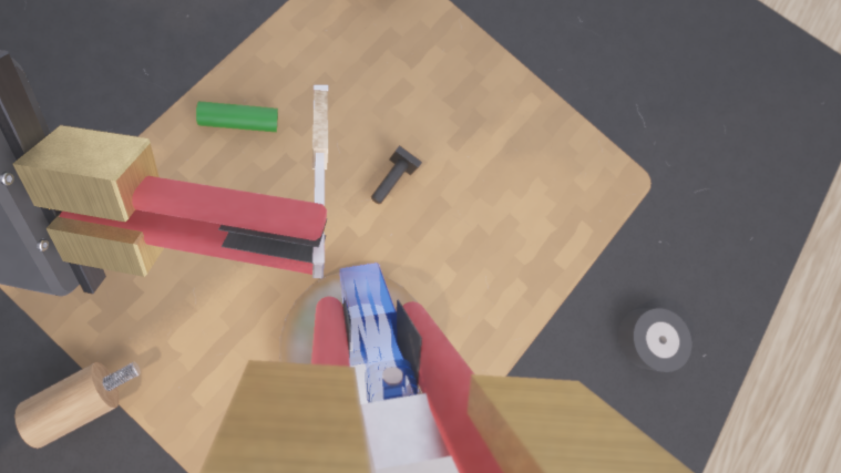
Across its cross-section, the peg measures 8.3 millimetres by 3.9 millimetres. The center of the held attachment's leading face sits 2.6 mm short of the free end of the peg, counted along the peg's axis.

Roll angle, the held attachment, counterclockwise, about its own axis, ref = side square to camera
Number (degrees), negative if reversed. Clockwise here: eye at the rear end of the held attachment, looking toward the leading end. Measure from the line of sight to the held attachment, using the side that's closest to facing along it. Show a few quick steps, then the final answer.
Across its leading end, its midline runs from [341, 288] to [379, 282]
Square to the camera, that would run from [341, 290] to [379, 280]
So it's rolled about 9° clockwise
=> -9

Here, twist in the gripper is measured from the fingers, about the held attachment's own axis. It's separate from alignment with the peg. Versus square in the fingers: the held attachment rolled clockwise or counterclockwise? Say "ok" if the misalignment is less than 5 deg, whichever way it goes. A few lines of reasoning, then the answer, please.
Across its leading end, its midline runs from [341, 288] to [379, 282]
Square in the fingers, that would run from [341, 286] to [379, 284]
So it's rolled about 9° counterclockwise
=> counterclockwise

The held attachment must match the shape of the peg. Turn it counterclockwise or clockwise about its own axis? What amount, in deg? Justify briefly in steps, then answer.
Across its leading end, its midline runs from [341, 288] to [379, 282]
Matched to the peg, that would run from [340, 286] to [379, 284]
So it's rolled about 8° counterclockwise
=> 8 deg clockwise

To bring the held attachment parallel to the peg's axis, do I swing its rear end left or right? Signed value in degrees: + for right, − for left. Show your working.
Leading end at [360, 285]
50 mm back along its center line: [396, 409]
If it were straight, that would be at [371, 427]
The difference has a component of 24.2 px right
At about 3.77 px/mm, that's 24.2 / 3.77 = 6.4 mm
Its rear end leans asin(6.4 / 50) = 7° that way, so its leading end points left
=> -7

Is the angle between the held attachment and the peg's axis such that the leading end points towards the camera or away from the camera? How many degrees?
9 deg away

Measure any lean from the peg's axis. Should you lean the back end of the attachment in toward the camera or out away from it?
away

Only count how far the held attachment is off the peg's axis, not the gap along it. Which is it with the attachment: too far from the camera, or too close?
Too far from the camera, 4.9 mm.

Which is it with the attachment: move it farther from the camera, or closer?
Move it closer to the camera, 4.9 mm.
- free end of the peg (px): [318, 271]
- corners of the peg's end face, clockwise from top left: [314, 264], [322, 265], [321, 278], [314, 278]
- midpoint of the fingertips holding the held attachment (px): [369, 320]
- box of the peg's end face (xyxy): [314, 264, 322, 278]
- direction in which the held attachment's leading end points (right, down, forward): [-0.11, -0.55, 0.83]
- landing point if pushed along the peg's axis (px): [359, 279]
